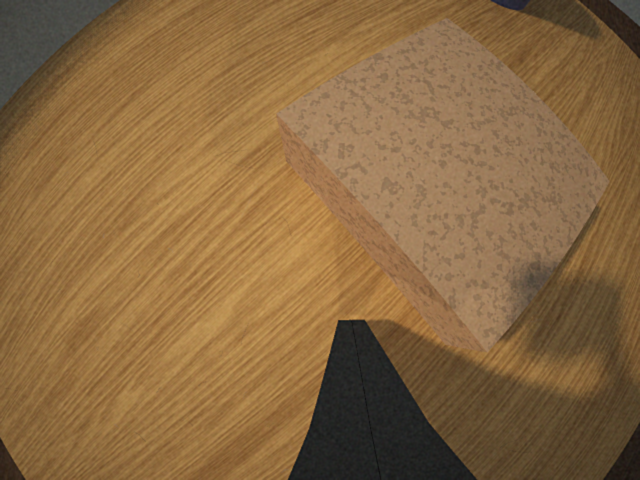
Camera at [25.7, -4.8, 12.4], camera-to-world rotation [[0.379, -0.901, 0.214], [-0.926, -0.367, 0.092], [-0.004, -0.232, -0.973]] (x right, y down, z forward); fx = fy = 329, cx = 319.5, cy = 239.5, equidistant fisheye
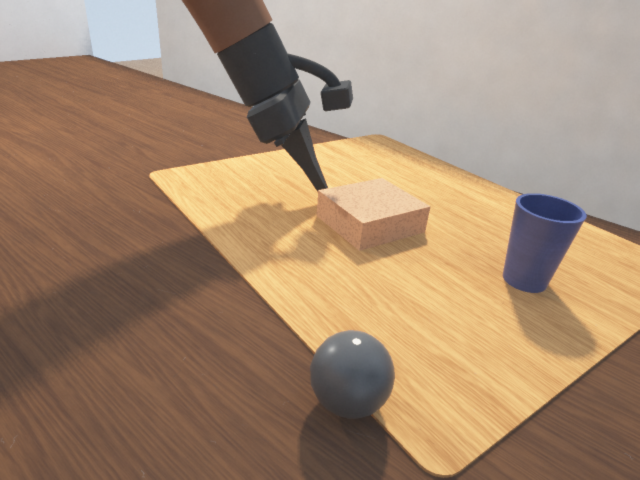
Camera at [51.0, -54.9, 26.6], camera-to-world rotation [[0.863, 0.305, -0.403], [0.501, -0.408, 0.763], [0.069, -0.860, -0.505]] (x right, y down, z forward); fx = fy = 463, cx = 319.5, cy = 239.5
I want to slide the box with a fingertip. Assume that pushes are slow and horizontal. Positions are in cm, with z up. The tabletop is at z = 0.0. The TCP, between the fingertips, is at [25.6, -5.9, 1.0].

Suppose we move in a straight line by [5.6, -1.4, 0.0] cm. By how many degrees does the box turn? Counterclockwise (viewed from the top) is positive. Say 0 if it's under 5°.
0
